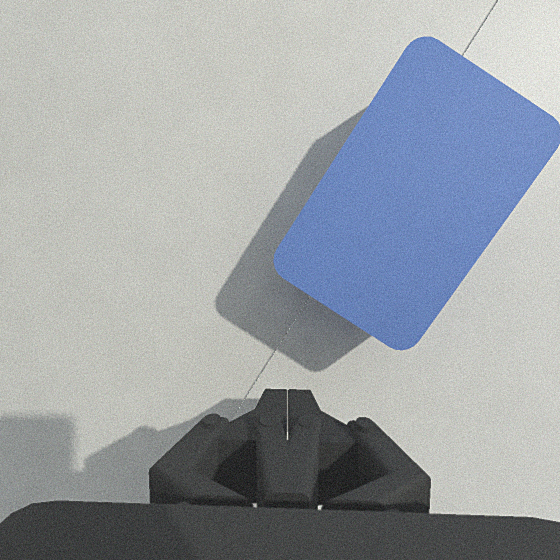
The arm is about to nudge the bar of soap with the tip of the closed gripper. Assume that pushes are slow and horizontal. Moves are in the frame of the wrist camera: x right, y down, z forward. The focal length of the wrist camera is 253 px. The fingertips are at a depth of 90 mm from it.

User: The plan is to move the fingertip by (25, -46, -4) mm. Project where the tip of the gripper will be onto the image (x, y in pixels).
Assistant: (360, 283)

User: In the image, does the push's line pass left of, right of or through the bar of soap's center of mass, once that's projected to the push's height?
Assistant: Through it

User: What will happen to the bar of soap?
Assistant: It slides along with almost no turn.

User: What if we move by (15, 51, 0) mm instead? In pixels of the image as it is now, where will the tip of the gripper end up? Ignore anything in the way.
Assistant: (328, 555)

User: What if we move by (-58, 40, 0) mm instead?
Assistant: (125, 525)
